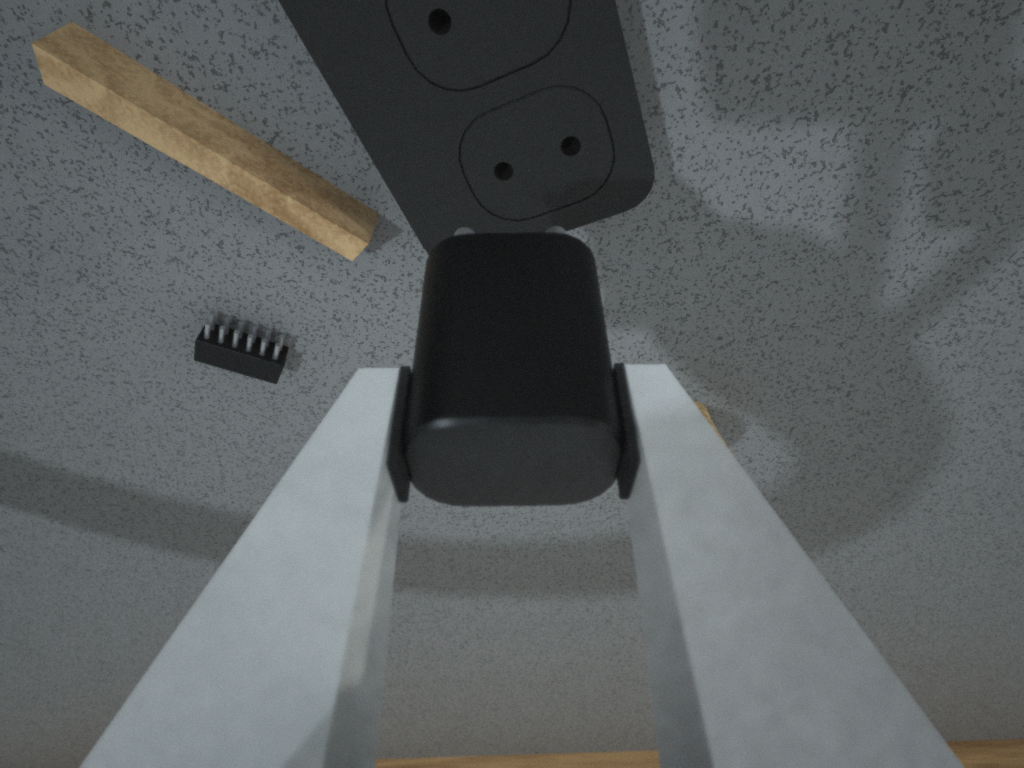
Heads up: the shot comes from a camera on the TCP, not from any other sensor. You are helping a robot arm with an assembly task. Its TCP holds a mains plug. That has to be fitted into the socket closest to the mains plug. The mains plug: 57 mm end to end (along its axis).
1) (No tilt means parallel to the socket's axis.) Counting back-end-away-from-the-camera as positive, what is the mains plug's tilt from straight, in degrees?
5 degrees
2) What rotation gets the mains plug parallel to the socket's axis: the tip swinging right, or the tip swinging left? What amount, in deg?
2 deg right
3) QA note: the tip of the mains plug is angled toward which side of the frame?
Left
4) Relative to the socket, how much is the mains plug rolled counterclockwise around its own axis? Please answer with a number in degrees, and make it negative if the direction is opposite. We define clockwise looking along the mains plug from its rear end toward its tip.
-21
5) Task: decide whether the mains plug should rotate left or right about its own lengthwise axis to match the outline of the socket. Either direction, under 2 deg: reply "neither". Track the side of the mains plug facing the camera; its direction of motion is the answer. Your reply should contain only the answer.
Left
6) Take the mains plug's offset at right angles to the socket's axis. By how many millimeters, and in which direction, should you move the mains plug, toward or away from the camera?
4.0 mm away from the camera
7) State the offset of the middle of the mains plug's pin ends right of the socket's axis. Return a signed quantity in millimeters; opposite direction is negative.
-5.9
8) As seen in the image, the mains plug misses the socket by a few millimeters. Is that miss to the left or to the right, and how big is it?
To the left, 5.9 mm
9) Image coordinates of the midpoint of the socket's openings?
(536, 159)
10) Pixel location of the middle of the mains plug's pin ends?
(510, 233)
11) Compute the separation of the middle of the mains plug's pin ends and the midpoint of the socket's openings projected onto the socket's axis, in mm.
43.4
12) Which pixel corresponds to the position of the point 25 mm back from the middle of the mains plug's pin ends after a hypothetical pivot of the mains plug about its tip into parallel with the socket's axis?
(507, 309)
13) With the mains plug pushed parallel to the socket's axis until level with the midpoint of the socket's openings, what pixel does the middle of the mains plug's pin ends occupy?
(514, 144)
